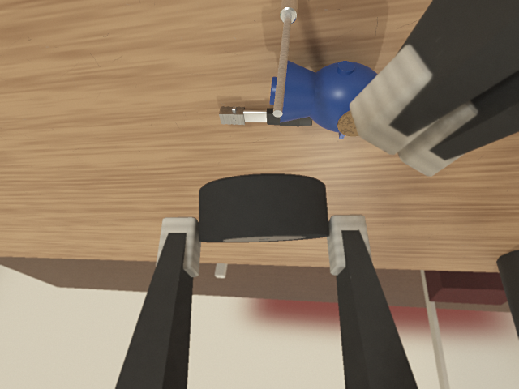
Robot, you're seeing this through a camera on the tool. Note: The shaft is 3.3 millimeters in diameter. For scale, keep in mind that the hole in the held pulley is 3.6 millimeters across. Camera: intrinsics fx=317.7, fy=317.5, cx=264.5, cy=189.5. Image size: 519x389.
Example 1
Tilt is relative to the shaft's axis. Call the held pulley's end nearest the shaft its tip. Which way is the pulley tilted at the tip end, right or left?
Left
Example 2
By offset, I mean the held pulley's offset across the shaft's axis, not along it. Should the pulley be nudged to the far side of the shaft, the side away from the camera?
No
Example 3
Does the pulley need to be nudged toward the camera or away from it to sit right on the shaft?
Toward it
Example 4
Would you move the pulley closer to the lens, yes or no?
Yes
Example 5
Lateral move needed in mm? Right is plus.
2.2 mm
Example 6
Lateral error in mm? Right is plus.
-2.2 mm
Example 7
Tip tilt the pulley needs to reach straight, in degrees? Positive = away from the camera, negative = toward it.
+20.0°
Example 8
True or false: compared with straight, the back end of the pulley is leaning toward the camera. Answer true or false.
false
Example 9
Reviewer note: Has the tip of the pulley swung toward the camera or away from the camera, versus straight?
The tip has swung 20.0° toward the camera.
